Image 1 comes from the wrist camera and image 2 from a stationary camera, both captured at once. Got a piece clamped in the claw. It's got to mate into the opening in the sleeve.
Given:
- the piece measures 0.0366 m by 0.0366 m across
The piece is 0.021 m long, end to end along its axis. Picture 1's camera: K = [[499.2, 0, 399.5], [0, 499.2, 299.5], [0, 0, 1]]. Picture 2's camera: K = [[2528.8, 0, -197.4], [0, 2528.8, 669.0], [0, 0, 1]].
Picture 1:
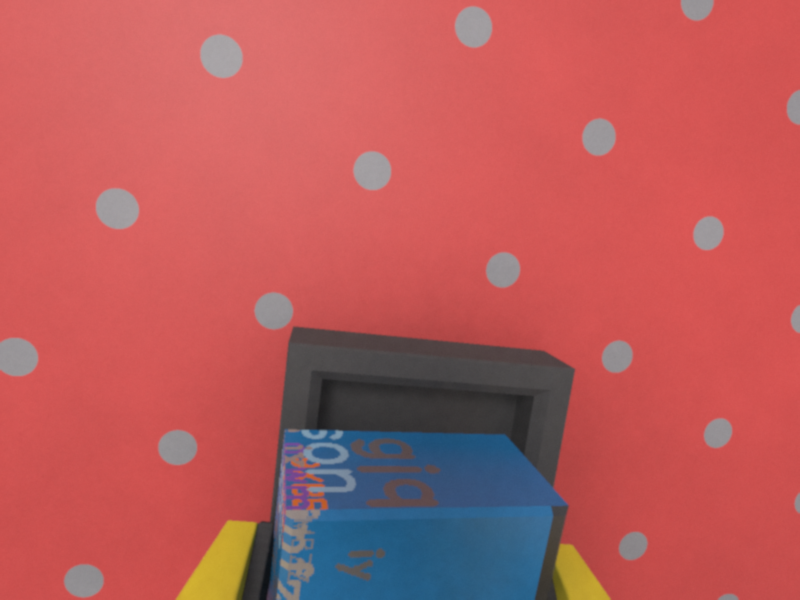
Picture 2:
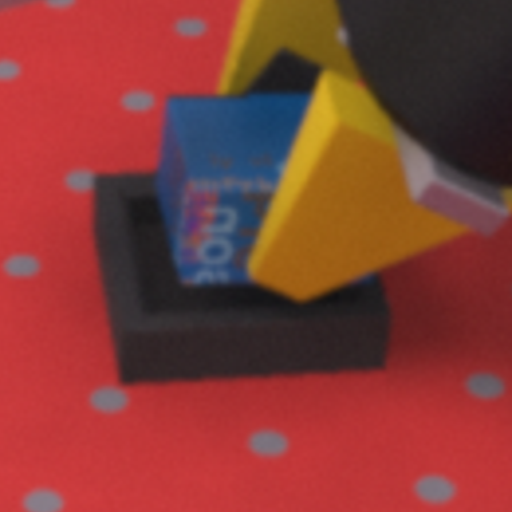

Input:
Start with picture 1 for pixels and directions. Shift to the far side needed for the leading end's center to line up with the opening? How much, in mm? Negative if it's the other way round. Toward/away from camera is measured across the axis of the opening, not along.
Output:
0
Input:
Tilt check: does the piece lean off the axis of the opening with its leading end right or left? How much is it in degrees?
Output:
3.5° left
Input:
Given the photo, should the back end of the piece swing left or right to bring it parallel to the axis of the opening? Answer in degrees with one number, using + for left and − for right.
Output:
3.5
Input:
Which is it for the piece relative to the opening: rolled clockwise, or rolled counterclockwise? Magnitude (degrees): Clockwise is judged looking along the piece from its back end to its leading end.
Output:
0.1° counterclockwise
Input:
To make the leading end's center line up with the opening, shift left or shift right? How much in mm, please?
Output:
7 mm right
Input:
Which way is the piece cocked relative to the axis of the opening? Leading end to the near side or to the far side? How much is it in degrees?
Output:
5.1° to the near side
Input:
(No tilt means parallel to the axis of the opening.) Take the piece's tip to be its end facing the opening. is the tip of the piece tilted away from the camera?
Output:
no
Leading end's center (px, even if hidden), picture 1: (384, 529)
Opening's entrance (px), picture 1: (419, 495)
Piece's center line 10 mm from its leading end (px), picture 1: (398, 573)
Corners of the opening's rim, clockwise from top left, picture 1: (322, 382), (538, 399), (504, 594), (298, 592)
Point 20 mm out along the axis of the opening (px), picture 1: (445, 569)
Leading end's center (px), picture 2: (260, 235)
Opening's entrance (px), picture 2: (237, 240)
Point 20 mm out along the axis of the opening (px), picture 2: (245, 157)
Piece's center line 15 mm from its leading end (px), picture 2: (270, 168)
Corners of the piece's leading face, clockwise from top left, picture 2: (160, 191), (332, 189), (365, 282), (184, 284)
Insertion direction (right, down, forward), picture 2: [0.05, 0.69, 0.72]
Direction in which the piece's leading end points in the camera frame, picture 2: [-0.01, 0.76, 0.66]
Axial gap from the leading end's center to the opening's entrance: 6 mm
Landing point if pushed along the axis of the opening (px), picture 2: (258, 260)
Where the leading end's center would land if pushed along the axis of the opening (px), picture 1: (380, 509)
